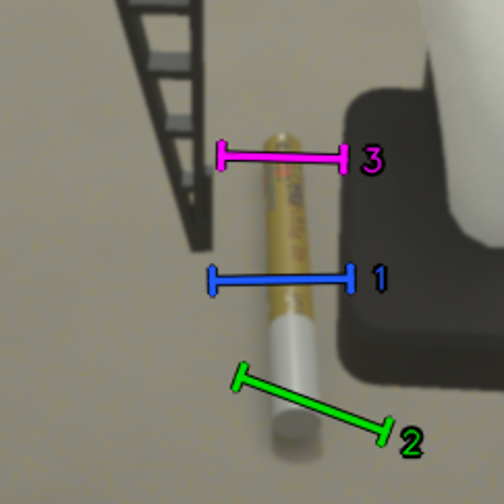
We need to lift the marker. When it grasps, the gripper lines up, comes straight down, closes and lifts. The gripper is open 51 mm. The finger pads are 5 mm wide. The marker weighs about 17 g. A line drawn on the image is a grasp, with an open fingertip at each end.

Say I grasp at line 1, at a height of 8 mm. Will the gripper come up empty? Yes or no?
No
